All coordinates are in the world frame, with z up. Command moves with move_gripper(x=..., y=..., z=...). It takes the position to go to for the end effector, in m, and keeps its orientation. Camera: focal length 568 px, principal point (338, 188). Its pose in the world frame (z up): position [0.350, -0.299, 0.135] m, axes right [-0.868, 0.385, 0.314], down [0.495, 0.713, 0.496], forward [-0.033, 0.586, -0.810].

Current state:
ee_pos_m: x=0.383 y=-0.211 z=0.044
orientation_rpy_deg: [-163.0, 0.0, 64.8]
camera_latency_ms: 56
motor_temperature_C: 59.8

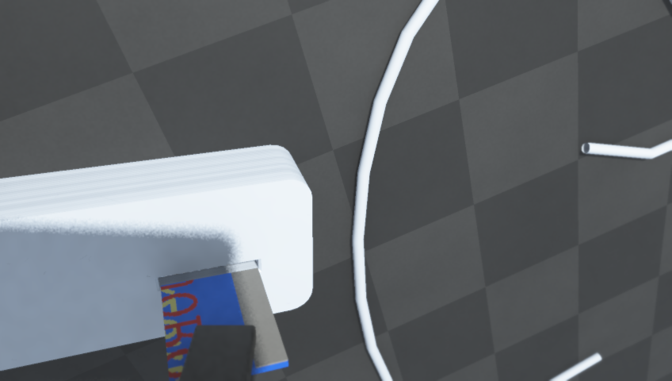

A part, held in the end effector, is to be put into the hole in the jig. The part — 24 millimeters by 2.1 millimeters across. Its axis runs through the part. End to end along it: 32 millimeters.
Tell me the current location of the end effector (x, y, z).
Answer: x=0.383 y=-0.211 z=0.044

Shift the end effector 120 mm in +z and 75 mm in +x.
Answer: move_gripper(x=0.458, y=-0.211, z=0.164)
